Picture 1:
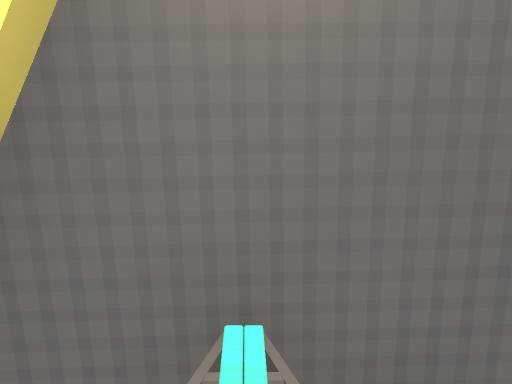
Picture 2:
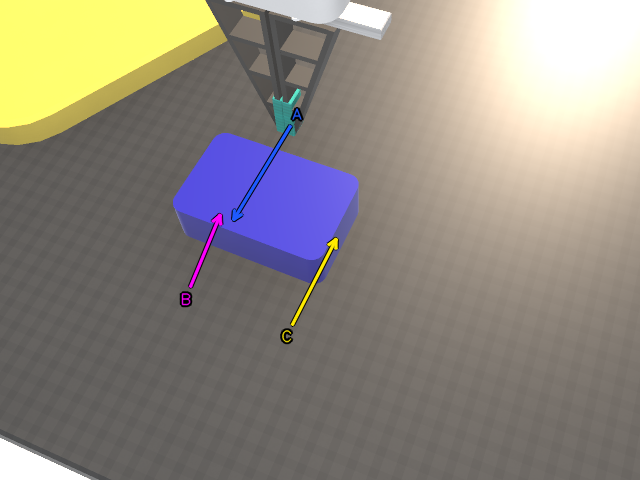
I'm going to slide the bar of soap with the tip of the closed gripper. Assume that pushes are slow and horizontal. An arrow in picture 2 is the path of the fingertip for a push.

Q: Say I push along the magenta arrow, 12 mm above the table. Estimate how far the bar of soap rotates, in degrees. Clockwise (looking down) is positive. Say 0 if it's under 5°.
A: 15

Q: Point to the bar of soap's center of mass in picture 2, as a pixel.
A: [268, 206]
